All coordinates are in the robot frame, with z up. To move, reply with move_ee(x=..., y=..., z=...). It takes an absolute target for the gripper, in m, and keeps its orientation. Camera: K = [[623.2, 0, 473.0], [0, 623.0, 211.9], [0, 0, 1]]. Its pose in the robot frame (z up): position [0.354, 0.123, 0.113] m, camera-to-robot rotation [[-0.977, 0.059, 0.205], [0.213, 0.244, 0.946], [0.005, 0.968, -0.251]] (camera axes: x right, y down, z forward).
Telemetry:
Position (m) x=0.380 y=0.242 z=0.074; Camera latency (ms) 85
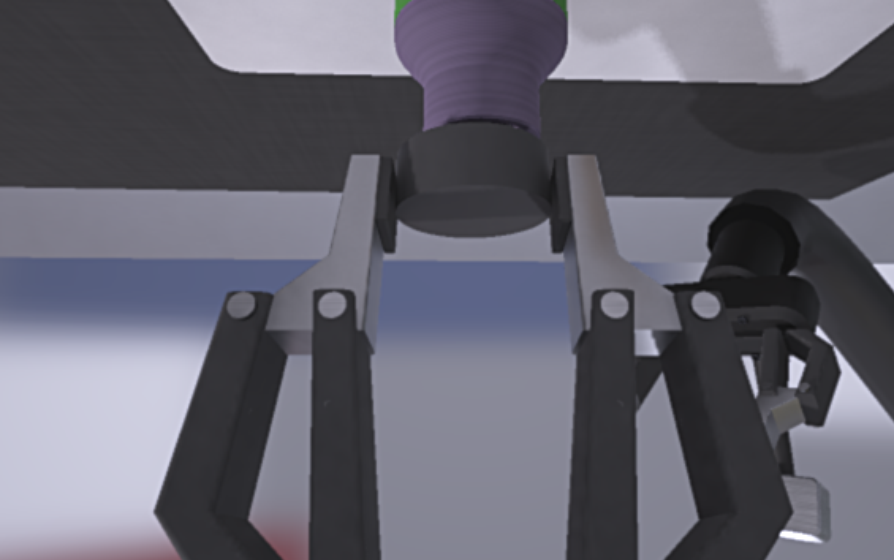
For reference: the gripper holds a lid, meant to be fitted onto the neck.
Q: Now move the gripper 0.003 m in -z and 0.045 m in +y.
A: move_ee(x=0.380, y=0.287, z=0.071)

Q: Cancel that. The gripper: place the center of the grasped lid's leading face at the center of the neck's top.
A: move_ee(x=0.379, y=0.245, z=0.069)
